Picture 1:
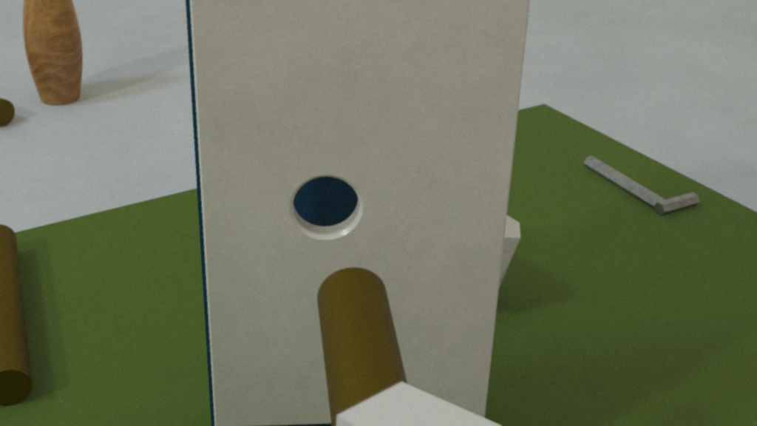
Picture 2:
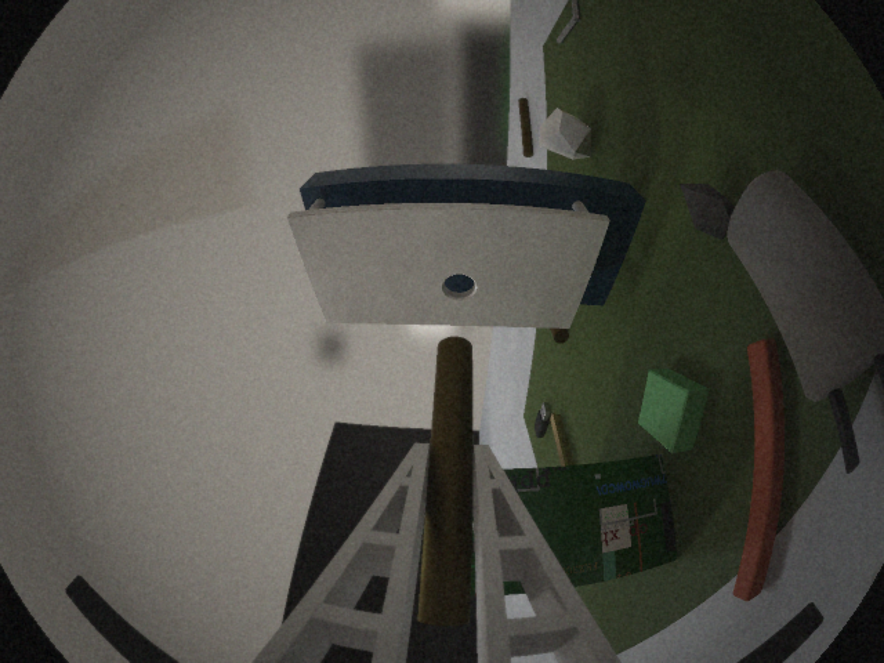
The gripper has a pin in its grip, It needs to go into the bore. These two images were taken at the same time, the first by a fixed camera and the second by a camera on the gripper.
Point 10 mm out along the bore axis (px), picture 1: (328, 232)
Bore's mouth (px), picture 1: (326, 207)
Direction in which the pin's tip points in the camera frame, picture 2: [0.05, -0.74, 0.67]
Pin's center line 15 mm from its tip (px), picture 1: (360, 349)
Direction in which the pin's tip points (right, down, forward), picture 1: [-0.12, -0.48, 0.87]
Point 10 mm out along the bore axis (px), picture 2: (459, 304)
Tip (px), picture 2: (454, 348)
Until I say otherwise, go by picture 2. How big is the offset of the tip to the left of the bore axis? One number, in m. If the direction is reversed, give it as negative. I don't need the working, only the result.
+0.001
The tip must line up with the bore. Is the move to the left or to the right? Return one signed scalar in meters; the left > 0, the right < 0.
-0.001
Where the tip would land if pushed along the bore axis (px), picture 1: (342, 201)
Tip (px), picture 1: (351, 296)
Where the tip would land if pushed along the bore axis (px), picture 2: (456, 281)
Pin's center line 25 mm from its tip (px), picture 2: (452, 414)
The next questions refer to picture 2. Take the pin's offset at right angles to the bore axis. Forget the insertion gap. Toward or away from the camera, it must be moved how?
Away from the camera
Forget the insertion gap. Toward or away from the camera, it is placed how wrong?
Too much toward the camera
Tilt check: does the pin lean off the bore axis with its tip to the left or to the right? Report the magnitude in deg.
0°
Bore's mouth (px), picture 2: (459, 287)
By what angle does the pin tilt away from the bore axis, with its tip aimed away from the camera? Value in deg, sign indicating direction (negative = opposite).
+2
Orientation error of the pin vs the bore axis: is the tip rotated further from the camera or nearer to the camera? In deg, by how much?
Further, 2°
